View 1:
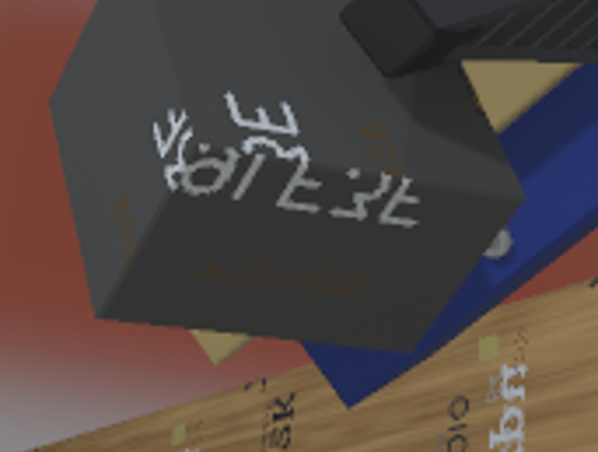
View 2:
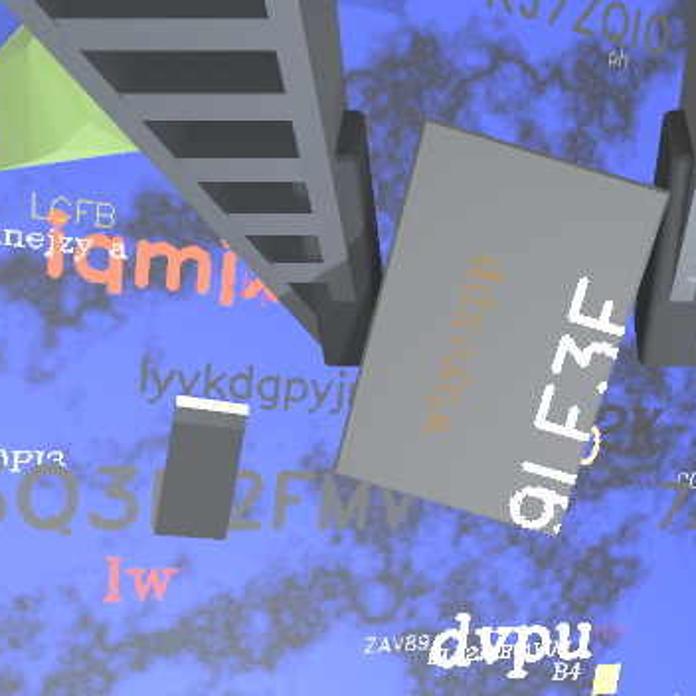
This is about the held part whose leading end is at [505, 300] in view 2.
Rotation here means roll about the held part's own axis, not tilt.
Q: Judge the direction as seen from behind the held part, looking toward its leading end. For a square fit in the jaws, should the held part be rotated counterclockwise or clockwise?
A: Counterclockwise

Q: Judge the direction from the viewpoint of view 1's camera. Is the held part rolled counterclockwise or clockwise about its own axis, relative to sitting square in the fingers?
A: Counterclockwise
